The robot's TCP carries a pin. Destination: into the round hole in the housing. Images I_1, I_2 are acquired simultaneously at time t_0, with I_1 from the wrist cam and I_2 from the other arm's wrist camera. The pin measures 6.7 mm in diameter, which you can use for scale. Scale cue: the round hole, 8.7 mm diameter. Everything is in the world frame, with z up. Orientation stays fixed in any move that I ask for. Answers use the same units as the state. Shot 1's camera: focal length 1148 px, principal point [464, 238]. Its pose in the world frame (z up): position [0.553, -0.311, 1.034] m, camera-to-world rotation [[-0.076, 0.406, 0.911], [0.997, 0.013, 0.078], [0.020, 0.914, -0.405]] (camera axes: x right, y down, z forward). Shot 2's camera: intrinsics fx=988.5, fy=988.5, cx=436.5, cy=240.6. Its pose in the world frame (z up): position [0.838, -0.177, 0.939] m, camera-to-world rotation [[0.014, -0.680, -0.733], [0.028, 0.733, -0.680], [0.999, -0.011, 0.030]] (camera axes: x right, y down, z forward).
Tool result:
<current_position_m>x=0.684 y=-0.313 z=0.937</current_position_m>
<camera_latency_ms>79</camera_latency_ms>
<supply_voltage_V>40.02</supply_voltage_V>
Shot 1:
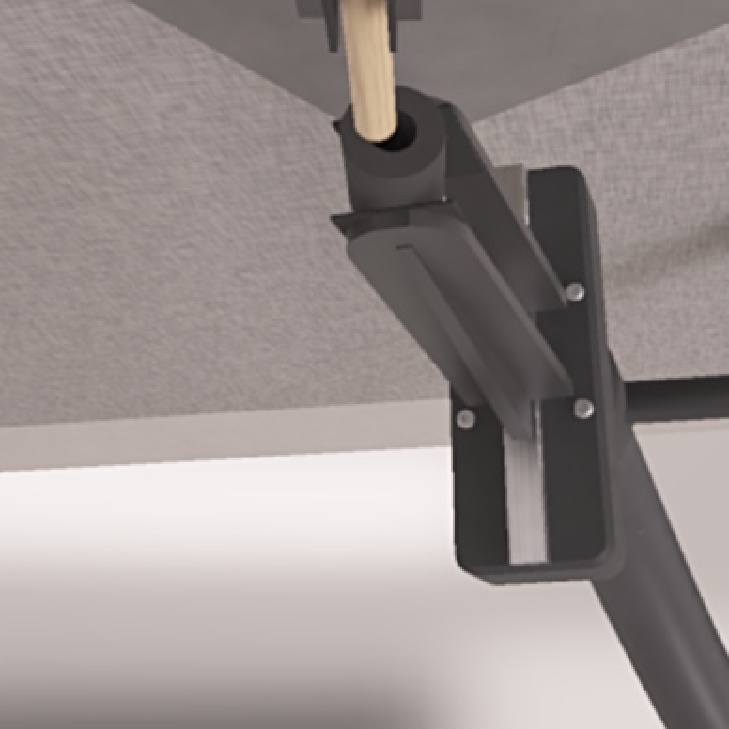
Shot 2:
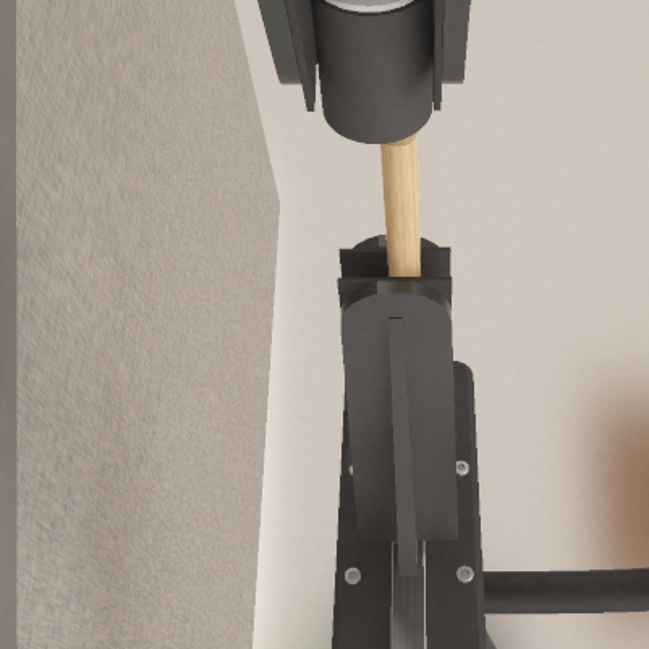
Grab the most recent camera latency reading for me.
79 ms

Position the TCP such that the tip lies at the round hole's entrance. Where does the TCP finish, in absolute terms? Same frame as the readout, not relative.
x=0.692 y=-0.310 z=0.934
